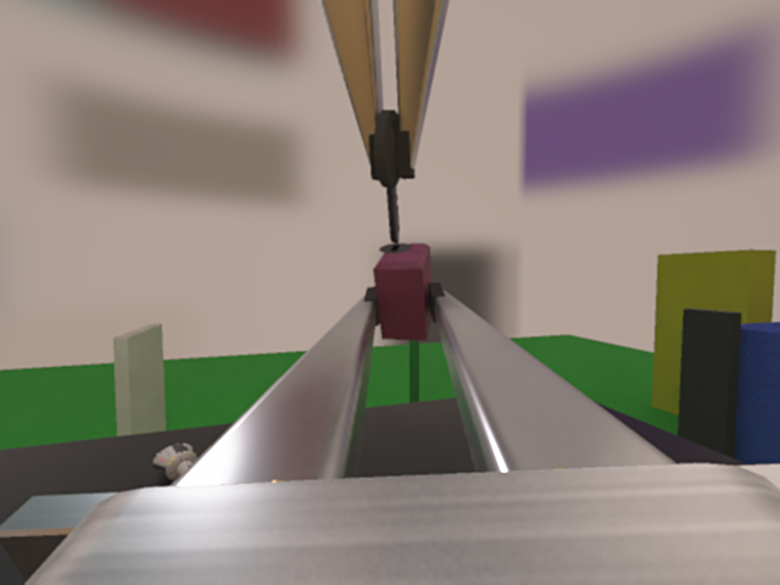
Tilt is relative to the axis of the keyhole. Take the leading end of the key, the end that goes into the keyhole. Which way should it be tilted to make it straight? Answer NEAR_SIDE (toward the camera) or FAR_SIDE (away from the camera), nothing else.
NEAR_SIDE
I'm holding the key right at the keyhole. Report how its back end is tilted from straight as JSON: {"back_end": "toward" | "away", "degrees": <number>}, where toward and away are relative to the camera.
{"back_end": "toward", "degrees": 8}
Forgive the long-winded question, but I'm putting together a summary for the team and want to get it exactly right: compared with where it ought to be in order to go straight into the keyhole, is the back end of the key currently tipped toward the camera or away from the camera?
Toward
